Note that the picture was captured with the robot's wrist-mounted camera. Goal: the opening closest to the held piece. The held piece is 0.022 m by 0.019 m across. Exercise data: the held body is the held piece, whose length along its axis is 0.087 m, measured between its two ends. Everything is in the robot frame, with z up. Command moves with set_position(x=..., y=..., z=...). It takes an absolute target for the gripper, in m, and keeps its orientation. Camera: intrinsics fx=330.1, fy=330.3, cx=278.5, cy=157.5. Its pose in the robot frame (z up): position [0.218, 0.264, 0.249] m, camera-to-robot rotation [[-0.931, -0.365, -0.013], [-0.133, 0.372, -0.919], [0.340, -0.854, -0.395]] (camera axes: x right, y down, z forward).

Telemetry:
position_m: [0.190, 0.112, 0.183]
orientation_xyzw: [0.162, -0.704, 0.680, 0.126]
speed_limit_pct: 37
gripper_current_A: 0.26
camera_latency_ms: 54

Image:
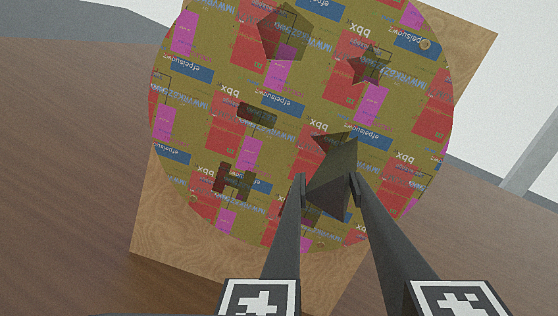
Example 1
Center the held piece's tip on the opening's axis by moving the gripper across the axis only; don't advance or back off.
set_position(x=0.201, y=0.112, z=0.183)
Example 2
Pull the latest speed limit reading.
37%
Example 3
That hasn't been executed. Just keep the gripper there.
set_position(x=0.190, y=0.112, z=0.183)
